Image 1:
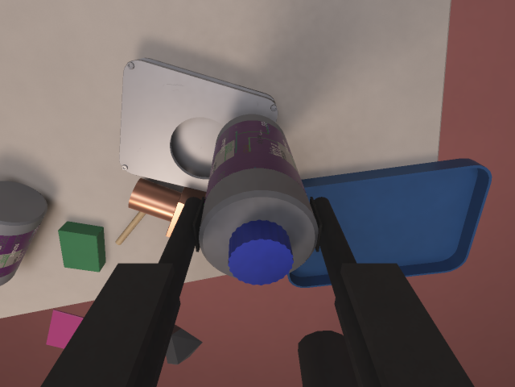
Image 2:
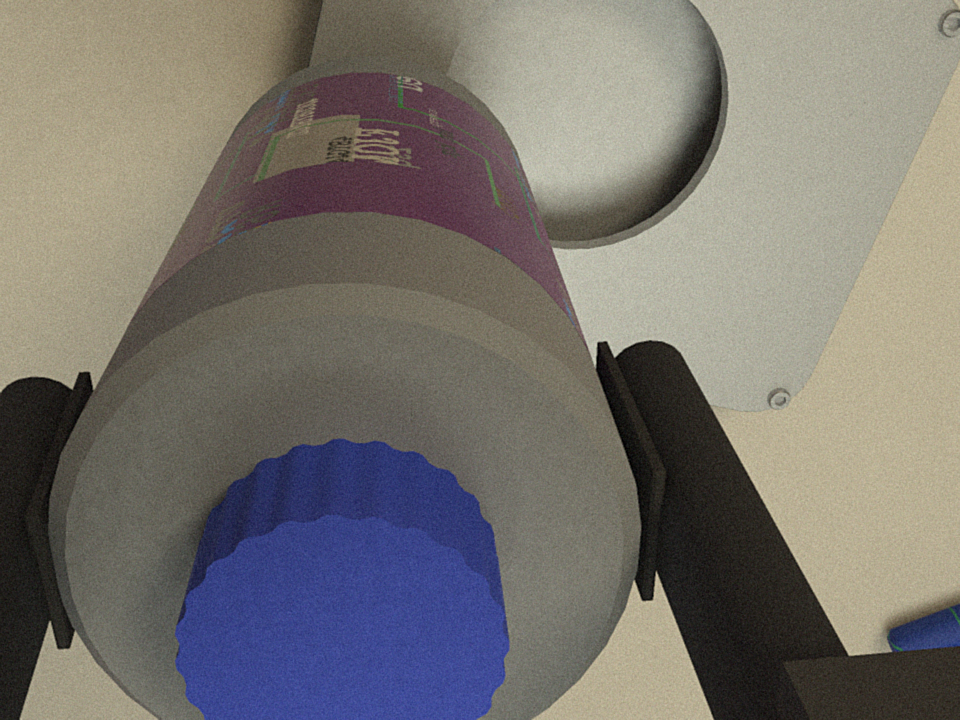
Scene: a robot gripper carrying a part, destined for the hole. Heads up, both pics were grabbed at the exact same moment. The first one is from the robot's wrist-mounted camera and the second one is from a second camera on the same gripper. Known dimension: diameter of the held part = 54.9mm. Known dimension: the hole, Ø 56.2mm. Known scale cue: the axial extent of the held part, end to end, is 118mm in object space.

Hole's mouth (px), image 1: (203, 150)
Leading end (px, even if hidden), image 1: (251, 148)
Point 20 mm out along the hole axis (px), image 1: (199, 159)
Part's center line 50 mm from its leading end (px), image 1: (254, 181)
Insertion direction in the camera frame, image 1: [-0.01, -0.50, 0.87]
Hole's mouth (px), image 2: (585, 114)
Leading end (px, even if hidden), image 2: (373, 211)
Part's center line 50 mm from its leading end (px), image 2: (365, 325)
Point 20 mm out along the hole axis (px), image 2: (606, 146)
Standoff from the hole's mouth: 22.3 mm
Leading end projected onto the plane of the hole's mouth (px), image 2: (370, 170)
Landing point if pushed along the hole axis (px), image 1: (251, 139)

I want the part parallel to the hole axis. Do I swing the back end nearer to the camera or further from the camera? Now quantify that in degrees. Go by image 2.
Further, 4°

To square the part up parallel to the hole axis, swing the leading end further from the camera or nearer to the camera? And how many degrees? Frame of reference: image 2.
Nearer, 4°

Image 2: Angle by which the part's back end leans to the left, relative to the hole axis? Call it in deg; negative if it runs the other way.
1

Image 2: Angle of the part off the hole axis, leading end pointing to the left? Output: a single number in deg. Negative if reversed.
-1

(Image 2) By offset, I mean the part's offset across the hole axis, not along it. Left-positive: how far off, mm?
42.7 mm

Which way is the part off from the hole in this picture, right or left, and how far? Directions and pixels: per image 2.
Left, 42.7 mm

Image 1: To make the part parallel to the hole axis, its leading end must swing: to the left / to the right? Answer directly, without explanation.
Right
